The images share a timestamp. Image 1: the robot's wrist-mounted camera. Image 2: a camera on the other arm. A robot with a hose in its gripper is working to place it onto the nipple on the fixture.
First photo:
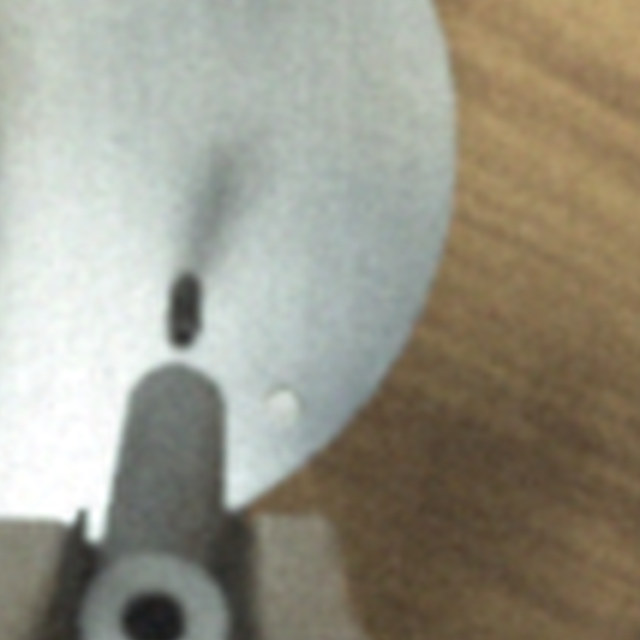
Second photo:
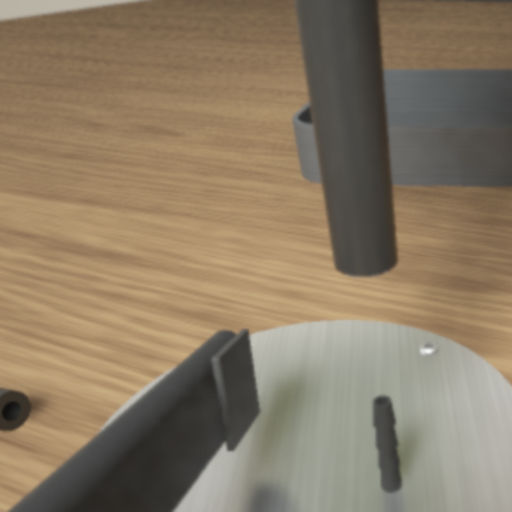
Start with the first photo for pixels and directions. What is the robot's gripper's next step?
It's lined up and straight, so slide it straight on.
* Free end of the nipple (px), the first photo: (181, 337)
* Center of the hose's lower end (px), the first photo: (175, 411)
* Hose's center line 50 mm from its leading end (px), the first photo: (154, 612)
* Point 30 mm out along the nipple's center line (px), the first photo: (173, 414)
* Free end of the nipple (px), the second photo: (382, 401)
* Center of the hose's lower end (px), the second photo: (366, 263)
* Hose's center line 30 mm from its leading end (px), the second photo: (342, 49)
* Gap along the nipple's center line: 28.4 mm
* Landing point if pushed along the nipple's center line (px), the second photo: (382, 401)
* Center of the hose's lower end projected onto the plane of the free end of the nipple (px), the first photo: (182, 338)

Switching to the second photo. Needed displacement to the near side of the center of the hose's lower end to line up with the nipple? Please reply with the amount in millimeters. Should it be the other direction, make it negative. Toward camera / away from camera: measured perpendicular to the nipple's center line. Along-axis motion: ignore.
-0.1
